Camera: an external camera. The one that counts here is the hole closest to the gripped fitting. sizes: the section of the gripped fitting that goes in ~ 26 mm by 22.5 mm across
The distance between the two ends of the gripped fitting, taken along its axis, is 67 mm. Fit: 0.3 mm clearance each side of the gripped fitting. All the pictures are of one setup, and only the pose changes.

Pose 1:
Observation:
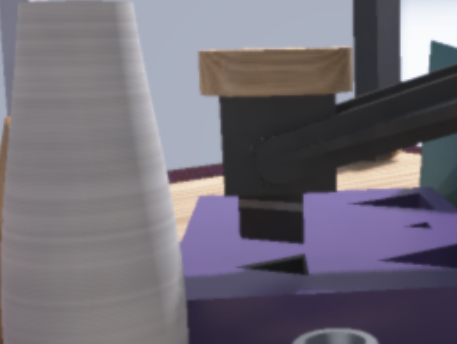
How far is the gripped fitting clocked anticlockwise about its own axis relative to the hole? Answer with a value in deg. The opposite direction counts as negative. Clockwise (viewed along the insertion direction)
0

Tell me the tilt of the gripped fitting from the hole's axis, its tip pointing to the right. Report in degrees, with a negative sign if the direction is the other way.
0

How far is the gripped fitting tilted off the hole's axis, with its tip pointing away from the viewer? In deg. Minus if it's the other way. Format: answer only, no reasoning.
0
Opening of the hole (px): [282, 265]
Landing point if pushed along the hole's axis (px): [282, 265]

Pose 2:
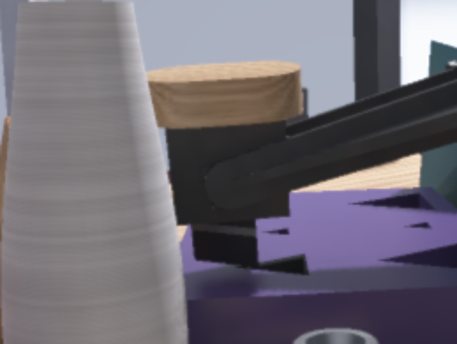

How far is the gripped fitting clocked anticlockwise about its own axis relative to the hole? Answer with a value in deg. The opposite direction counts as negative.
2

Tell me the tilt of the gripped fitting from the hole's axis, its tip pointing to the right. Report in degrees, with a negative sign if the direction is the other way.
2

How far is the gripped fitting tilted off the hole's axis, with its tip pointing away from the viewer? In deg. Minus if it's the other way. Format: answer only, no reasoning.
6
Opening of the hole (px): [282, 265]
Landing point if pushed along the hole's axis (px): [237, 267]

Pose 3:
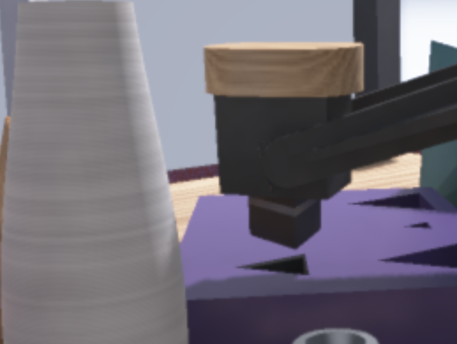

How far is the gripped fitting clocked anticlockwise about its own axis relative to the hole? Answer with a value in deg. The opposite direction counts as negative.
-23

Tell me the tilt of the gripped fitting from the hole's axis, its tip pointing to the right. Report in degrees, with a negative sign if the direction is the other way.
0

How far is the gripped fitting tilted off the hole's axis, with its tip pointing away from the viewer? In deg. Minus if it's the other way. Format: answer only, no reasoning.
3
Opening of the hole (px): [282, 265]
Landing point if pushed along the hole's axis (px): [290, 270]

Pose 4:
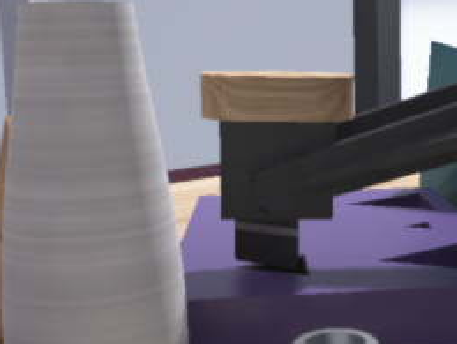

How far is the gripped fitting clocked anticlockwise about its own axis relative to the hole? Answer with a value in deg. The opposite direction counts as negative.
-1

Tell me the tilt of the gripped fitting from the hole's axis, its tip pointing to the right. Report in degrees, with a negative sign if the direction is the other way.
-2

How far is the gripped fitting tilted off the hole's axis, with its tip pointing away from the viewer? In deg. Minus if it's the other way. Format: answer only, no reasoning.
0
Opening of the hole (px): [282, 265]
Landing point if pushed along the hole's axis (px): [276, 265]

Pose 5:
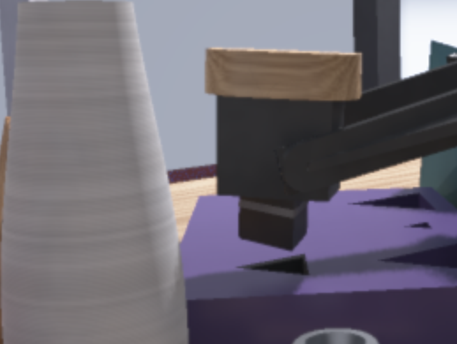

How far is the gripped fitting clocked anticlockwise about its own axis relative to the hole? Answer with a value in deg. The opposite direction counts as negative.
-14

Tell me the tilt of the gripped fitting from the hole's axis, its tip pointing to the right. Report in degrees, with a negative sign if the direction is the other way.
-3
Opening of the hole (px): [282, 265]
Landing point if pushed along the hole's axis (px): [280, 268]

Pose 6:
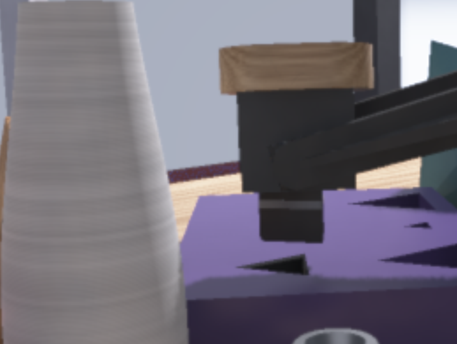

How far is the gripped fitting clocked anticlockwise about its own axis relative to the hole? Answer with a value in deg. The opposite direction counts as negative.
-5

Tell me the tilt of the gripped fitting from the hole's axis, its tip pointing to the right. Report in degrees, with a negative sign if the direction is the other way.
0

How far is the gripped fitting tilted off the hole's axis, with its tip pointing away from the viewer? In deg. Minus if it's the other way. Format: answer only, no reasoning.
-6
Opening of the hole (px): [282, 265]
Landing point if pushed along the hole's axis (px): [303, 269]

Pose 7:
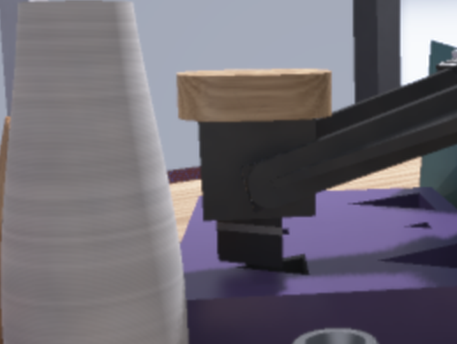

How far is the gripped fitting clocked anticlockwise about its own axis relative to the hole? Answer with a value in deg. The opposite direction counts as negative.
2

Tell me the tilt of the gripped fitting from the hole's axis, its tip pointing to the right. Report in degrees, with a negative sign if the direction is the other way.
0

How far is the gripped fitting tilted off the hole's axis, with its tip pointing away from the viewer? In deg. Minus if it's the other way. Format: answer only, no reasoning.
1
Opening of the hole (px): [282, 265]
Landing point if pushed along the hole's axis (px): [260, 266]

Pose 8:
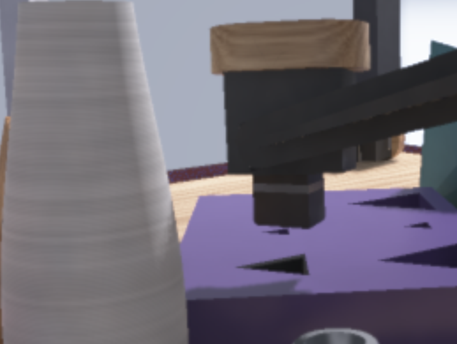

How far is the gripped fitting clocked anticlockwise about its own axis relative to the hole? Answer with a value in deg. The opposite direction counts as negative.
-16

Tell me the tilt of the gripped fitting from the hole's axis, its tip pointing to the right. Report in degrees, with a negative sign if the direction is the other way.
0

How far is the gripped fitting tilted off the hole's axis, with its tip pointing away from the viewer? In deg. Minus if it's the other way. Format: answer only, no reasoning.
-6
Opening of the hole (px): [282, 265]
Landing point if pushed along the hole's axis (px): [297, 276]
